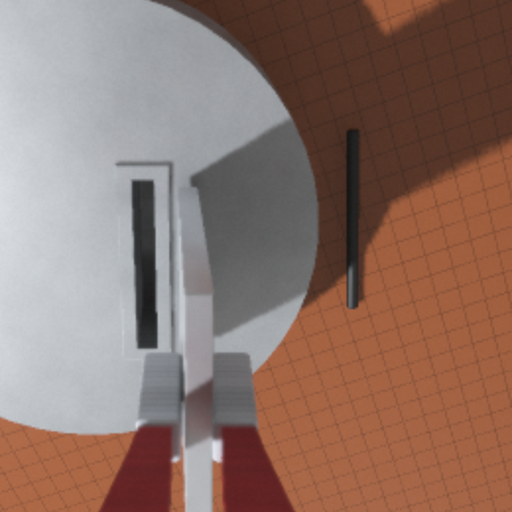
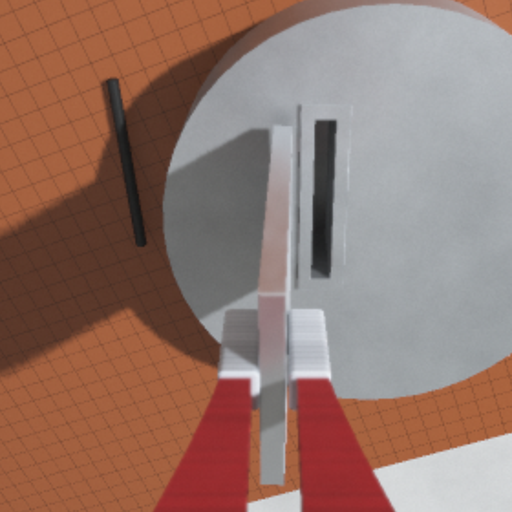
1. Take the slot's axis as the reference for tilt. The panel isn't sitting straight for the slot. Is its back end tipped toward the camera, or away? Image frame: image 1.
Toward

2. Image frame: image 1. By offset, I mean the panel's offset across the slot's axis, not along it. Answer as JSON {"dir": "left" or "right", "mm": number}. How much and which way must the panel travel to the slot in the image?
{"dir": "left", "mm": 13}
